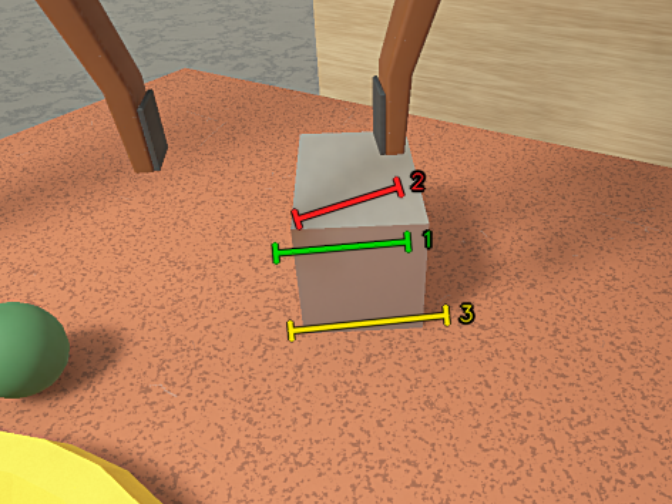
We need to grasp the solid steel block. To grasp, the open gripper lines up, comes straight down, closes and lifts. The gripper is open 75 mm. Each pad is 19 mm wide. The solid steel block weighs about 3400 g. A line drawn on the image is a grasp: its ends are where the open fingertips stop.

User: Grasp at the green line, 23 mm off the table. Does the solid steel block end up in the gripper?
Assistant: No
